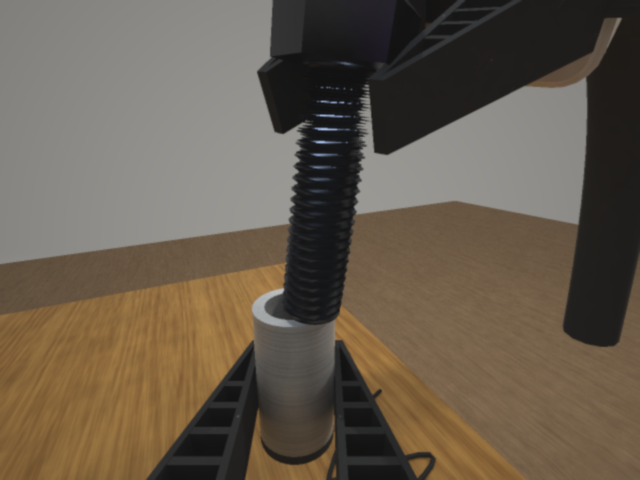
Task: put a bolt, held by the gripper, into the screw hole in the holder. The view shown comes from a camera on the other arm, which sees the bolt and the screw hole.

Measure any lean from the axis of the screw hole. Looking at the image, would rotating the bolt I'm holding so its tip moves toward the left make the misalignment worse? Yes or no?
Yes

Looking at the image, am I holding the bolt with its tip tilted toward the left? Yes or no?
Yes

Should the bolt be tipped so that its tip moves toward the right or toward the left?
Its tip should move toward the right.

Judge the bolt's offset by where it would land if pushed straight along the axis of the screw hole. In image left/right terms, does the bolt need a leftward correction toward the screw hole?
Yes

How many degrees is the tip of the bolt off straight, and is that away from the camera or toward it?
6°, away from the camera

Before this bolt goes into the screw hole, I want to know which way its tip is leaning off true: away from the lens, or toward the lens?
Away from the lens

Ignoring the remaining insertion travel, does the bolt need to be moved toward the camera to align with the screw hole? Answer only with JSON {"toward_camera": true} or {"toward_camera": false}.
{"toward_camera": false}

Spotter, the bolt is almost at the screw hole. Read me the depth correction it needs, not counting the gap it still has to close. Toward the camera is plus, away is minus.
-5 mm
